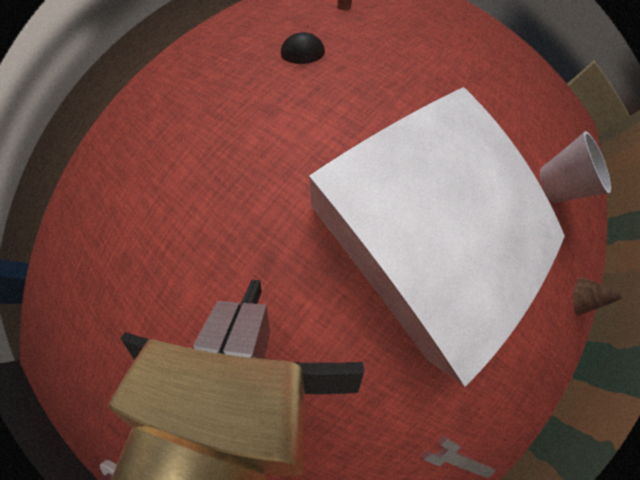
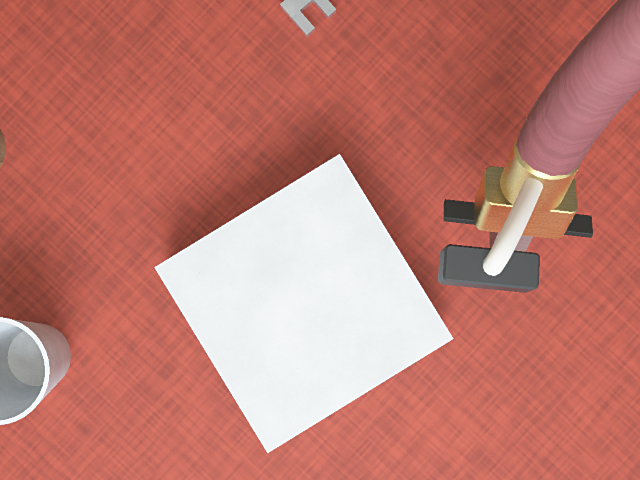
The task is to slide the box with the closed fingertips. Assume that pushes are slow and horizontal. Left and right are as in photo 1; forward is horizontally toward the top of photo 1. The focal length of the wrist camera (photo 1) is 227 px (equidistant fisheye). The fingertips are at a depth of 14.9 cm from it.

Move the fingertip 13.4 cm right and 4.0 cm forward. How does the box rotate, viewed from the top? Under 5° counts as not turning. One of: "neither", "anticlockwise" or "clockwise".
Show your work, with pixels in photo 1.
The push goes from (256, 285) to (438, 229).
In photo 1, it goes mostly right.
The center of mass is at (461, 220). Projected to the push's height, it's at (468, 217).
The push's line passes through the center of mass.
Pushing right, through the center of mass, slides it with almost no turn.
Answer: neither
